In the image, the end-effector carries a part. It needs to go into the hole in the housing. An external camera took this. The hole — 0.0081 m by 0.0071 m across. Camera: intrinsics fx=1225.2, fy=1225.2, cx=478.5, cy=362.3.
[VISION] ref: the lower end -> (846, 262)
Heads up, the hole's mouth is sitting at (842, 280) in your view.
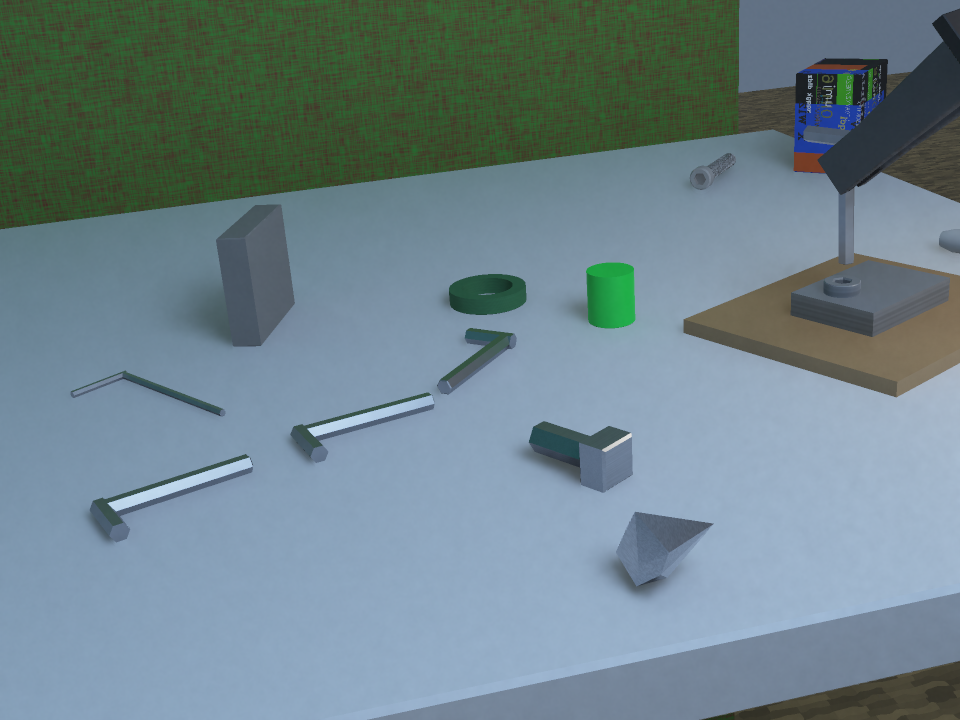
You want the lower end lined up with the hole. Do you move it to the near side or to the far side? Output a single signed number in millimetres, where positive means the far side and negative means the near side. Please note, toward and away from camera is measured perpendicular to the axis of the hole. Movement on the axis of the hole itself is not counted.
-8.6
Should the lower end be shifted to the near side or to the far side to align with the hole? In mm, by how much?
near side, 8.6 mm
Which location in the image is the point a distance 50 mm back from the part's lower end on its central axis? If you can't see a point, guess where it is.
(846, 159)
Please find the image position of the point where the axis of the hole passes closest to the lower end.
(842, 267)
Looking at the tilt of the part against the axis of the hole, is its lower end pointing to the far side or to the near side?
far side
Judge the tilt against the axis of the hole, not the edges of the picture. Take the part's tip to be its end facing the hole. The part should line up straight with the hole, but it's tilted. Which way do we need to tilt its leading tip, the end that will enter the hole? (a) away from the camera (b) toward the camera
b
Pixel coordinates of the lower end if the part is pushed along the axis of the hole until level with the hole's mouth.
(845, 274)
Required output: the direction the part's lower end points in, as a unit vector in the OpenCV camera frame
[0.12, 0.91, 0.41]
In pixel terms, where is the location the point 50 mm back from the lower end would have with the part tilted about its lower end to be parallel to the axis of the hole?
(850, 158)
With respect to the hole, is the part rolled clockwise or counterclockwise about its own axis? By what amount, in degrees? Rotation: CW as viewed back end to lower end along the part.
Hard to tell from this view: probably between 15° clockwise and 13° counterclockwise. I'd look again from closer, or from another side.
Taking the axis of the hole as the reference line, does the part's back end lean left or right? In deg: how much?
left, 2°
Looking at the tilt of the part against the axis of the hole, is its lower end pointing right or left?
right
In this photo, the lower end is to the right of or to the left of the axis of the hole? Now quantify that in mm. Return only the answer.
right, 1.4 mm
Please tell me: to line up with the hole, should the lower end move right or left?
left
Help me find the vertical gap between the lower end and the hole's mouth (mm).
6.2 mm
